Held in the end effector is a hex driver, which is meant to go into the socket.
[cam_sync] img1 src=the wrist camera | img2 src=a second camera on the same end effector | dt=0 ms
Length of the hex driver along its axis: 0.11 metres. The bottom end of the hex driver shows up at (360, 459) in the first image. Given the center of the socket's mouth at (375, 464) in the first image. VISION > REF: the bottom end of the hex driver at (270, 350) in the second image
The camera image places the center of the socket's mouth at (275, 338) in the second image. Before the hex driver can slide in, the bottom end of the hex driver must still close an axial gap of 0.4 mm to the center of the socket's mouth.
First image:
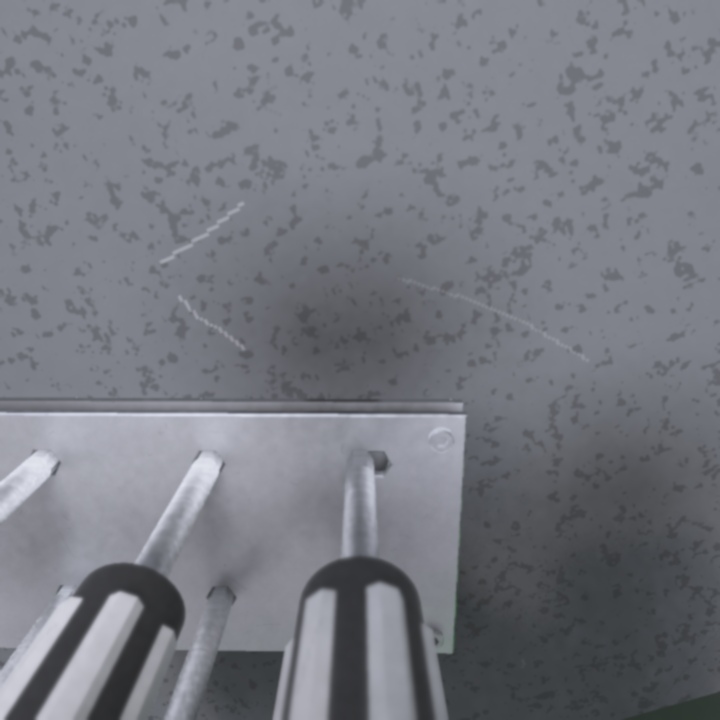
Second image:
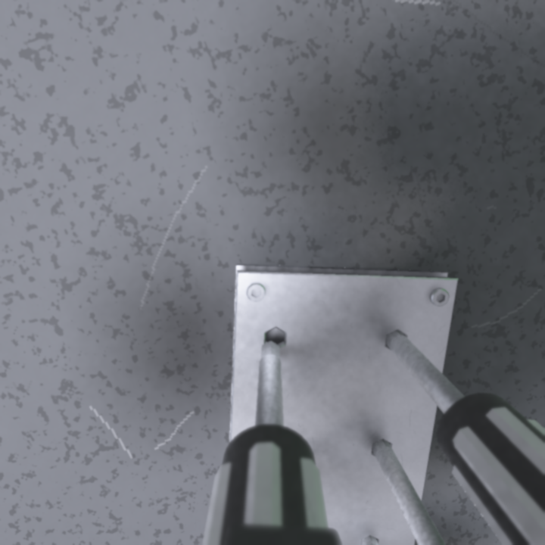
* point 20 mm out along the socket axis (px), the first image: (375, 515)
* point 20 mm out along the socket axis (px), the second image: (283, 370)
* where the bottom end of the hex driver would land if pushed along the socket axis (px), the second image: (270, 349)
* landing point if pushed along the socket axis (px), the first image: (360, 459)

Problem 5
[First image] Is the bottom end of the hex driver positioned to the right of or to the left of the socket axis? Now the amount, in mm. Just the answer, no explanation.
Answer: left, 3.4 mm

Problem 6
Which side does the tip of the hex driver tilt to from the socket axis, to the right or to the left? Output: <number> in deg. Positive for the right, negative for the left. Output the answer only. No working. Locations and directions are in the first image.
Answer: -1

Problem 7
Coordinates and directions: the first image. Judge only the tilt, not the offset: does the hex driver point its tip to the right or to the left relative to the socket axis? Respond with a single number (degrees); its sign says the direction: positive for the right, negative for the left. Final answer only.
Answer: -1

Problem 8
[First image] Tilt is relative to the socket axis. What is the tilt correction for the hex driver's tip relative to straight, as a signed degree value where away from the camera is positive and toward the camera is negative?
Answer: -6°

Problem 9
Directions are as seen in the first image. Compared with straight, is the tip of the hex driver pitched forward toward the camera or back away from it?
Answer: The tip is pitched back away from the camera.

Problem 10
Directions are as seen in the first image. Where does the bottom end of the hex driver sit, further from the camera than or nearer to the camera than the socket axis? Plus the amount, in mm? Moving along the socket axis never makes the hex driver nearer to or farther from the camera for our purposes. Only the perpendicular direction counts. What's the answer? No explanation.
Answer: nearer, 1.3 mm
